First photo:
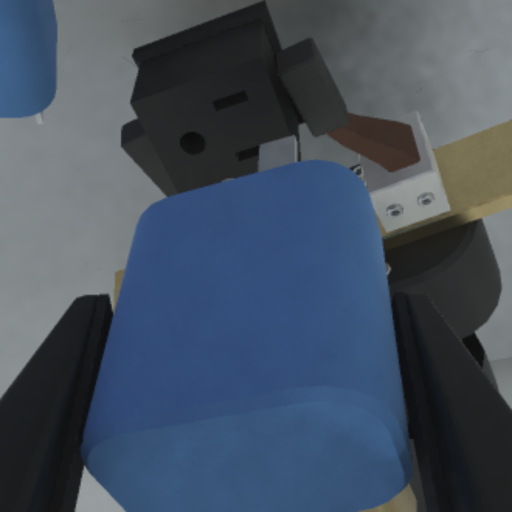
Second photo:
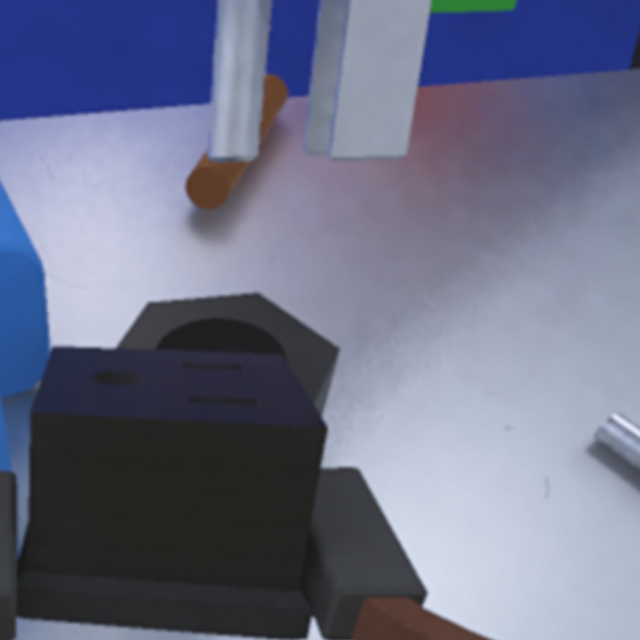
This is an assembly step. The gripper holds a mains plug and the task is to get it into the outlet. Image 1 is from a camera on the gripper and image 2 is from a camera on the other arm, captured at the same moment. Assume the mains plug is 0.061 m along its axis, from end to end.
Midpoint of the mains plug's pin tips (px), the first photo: (262, 179)
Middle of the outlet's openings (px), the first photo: (218, 134)
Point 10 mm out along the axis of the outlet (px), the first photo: (216, 161)
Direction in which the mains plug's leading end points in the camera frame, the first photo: [0.04, -0.71, 0.70]
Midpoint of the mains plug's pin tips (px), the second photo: (294, 159)
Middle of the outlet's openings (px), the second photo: (170, 380)
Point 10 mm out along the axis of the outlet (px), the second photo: (179, 287)
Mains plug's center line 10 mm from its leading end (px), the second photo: (306, 41)
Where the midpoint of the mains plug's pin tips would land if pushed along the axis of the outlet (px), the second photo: (261, 381)
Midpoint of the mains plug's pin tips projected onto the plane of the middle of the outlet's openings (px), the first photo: (261, 115)
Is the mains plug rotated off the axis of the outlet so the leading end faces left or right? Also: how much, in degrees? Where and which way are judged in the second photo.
2° right
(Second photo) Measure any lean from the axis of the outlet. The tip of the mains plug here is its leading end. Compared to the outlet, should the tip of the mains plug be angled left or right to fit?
Left.
